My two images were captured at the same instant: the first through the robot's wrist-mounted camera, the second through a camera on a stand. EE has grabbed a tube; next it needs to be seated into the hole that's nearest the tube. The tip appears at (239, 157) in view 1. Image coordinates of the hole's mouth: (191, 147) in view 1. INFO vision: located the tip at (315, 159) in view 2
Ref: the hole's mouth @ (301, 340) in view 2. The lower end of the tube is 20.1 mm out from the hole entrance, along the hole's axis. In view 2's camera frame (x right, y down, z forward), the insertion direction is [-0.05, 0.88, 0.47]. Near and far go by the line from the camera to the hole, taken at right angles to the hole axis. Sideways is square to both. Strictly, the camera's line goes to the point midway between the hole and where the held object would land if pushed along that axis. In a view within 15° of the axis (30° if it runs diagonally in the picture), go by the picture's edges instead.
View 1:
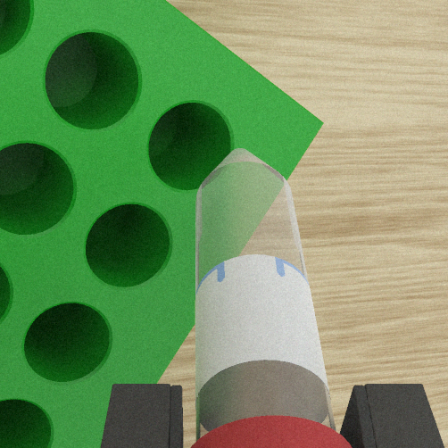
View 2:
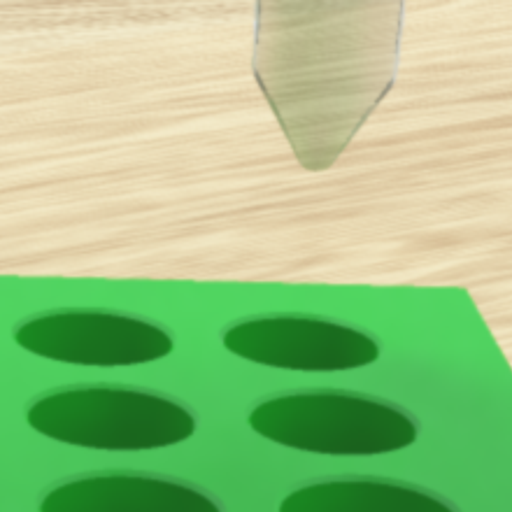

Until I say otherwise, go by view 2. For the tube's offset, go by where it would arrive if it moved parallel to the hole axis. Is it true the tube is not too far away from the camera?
No
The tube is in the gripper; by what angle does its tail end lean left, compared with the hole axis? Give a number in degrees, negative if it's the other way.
0.2
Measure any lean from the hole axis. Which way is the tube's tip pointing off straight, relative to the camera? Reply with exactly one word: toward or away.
away
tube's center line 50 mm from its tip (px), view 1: (260, 378)
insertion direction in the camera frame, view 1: [-0.36, -0.31, 0.88]
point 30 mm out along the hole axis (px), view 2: (328, 73)
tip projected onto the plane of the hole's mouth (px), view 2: (298, 333)
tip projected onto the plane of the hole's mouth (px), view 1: (197, 138)
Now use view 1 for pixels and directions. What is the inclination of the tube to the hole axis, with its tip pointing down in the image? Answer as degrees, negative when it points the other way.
-26.8
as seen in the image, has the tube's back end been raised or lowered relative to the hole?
it's been lowered.
